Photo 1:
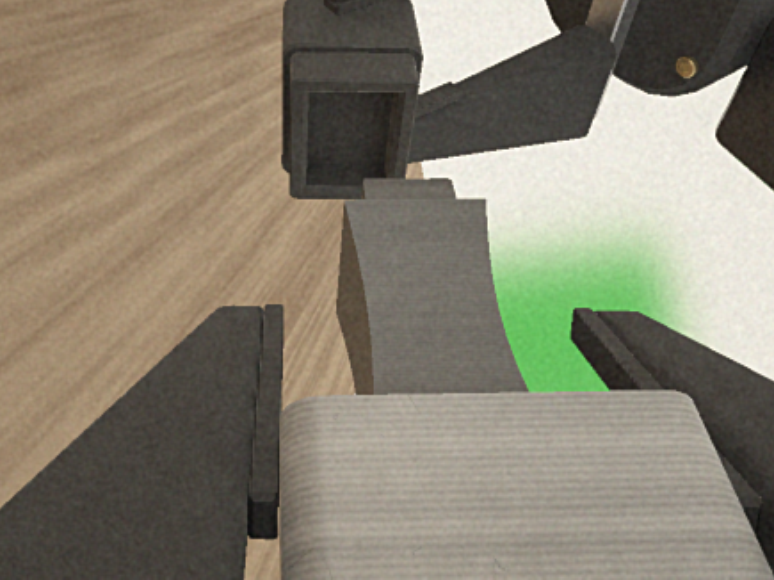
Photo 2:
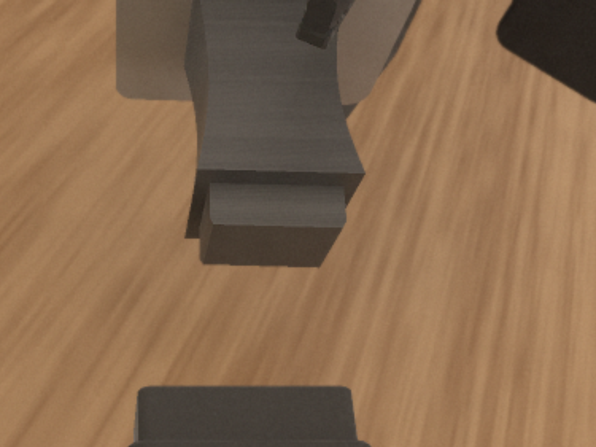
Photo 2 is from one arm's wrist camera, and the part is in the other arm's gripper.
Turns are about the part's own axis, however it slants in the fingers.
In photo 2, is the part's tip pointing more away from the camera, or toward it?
toward
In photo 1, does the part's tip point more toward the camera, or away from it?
away
